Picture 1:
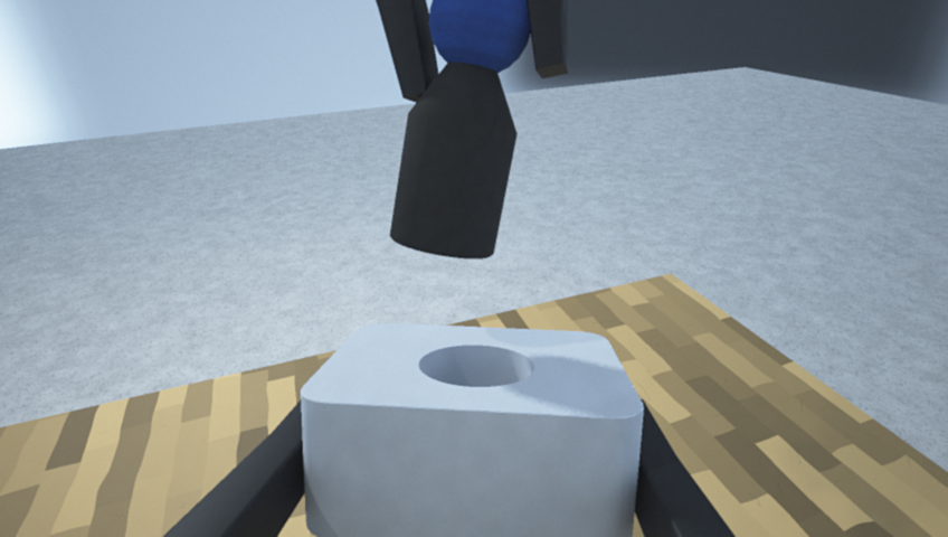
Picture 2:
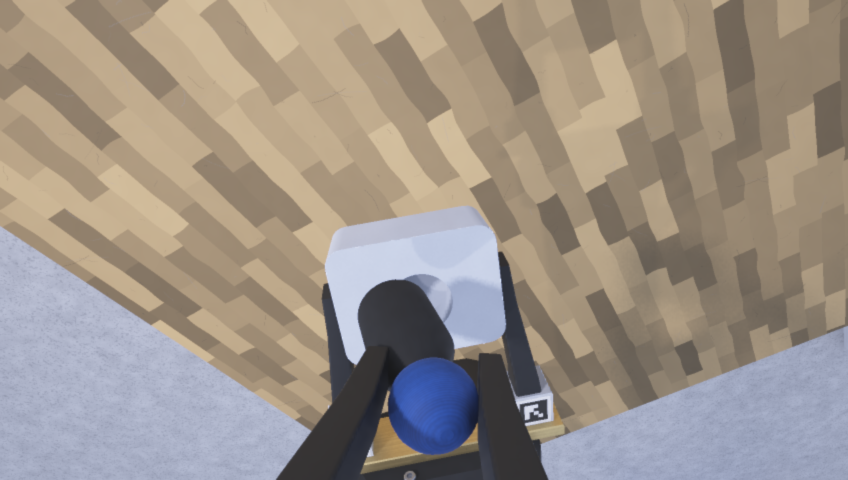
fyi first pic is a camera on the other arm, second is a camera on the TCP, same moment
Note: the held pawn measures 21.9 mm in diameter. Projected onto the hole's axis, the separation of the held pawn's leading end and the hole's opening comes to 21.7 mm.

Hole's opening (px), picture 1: [476, 363]
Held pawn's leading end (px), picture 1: [441, 245]
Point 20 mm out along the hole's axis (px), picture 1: [478, 263]
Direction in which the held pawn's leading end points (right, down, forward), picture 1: [-0.18, 0.96, 0.21]
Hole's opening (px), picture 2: [420, 303]
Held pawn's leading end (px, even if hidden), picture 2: [394, 312]
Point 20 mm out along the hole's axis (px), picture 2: [426, 333]
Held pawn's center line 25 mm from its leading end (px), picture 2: [413, 357]
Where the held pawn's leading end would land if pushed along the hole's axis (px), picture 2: [391, 282]
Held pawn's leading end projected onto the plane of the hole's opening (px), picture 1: [440, 345]

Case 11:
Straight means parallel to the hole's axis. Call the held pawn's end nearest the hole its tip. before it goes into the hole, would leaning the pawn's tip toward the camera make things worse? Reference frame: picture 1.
no

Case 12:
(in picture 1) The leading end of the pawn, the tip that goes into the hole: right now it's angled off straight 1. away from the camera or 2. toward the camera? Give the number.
1

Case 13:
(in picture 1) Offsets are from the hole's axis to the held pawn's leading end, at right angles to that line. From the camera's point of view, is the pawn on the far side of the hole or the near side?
The far side

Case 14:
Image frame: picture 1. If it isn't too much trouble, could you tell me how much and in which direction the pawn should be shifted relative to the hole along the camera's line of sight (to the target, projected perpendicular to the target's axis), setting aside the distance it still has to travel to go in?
10.7 mm toward the camera

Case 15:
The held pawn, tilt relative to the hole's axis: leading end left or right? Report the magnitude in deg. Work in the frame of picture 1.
9 degrees left

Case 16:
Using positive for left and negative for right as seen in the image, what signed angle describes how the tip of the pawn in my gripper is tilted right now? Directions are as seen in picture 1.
9°

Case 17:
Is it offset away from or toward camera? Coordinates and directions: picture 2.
Toward
